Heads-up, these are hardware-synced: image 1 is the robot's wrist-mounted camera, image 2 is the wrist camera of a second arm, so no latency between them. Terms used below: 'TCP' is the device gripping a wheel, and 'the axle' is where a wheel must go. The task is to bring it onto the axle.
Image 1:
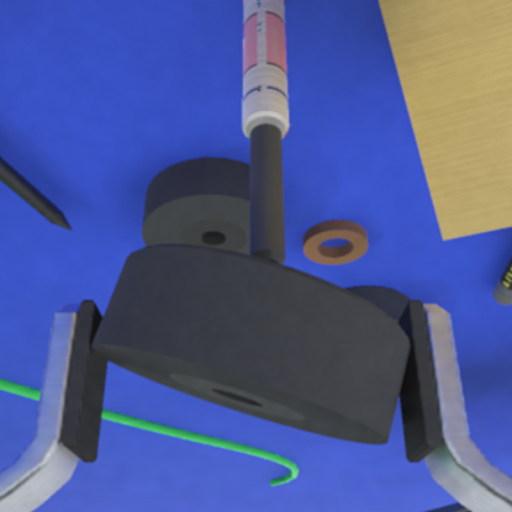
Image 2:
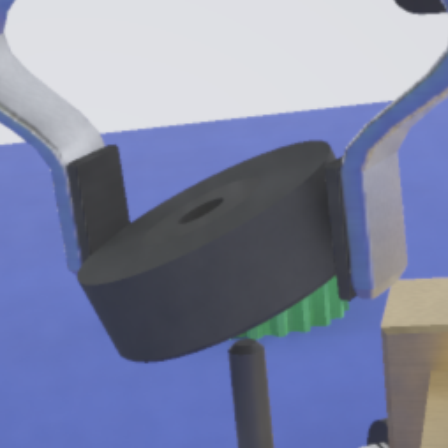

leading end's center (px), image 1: (265, 305)
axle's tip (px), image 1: (267, 264)
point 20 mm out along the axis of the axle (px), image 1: (269, 393)
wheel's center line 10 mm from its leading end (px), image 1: (244, 373)
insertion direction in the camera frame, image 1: [0.00, -0.86, 0.52]
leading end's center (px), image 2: (242, 290)
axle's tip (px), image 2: (245, 342)
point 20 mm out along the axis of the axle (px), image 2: (232, 209)
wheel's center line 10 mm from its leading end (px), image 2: (211, 231)
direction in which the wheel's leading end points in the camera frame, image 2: [0.48, 0.84, 0.24]
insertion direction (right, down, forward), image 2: [0.13, 0.95, 0.29]
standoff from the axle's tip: 0.75 cm
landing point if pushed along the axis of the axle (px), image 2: (247, 339)
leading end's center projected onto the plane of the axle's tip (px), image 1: (265, 260)

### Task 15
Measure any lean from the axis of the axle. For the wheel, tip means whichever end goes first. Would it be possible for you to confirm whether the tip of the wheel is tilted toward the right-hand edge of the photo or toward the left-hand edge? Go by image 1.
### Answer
It is tilted toward the right-hand edge.

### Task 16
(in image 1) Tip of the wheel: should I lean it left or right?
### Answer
Left.

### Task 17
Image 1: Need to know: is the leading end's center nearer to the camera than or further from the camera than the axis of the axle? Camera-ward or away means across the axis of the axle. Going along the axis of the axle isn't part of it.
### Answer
nearer

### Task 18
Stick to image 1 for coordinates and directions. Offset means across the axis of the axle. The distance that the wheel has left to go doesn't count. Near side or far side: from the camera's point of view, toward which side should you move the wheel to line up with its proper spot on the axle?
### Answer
Far side

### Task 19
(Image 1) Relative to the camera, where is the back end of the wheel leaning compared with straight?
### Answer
Away from the camera

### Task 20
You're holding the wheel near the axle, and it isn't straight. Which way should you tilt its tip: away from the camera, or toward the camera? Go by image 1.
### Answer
away

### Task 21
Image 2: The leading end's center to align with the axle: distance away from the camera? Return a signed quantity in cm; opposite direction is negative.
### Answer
-0.13

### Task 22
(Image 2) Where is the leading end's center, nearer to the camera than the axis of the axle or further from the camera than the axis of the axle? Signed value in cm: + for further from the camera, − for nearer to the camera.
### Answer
+0.13
